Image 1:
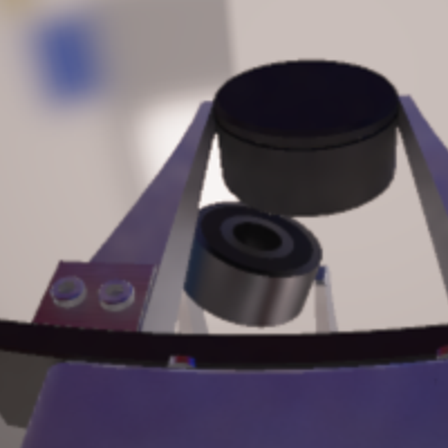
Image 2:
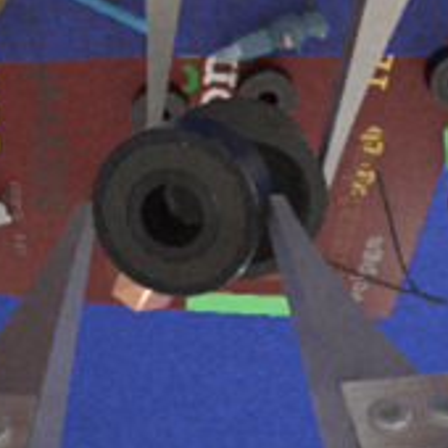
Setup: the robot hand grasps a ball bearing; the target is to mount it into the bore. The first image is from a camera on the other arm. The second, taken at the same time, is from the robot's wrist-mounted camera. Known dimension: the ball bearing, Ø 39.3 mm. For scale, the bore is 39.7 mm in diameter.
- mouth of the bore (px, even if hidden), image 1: (308, 167)
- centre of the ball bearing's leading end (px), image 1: (257, 236)
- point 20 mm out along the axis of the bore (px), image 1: (310, 223)
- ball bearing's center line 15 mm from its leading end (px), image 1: (245, 276)
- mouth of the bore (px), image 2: (241, 206)
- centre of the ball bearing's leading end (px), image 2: (194, 195)
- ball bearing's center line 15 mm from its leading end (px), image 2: (176, 212)
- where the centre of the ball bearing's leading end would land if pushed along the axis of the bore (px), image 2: (191, 168)
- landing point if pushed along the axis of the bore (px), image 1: (252, 186)
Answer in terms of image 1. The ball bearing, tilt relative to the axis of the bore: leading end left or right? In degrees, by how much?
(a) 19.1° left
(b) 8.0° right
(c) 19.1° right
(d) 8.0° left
c
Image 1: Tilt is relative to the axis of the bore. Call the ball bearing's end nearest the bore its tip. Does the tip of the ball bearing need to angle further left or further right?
Further left
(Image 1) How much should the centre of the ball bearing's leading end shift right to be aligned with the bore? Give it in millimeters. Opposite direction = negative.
16
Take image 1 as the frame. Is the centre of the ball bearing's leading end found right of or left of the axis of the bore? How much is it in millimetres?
left, 16 mm
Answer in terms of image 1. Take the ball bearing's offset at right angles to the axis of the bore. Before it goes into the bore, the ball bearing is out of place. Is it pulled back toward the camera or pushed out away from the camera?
Pulled back
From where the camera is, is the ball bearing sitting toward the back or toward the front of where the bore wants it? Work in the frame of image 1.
front
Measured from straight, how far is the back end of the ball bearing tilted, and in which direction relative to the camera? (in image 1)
6.5°, toward the camera
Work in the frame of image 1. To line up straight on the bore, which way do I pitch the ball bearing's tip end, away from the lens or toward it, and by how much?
Toward the lens, 6.5°
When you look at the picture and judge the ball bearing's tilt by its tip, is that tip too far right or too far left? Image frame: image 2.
The tip is too far right.
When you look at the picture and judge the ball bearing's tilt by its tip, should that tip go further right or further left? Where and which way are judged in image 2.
The tip should go further left.
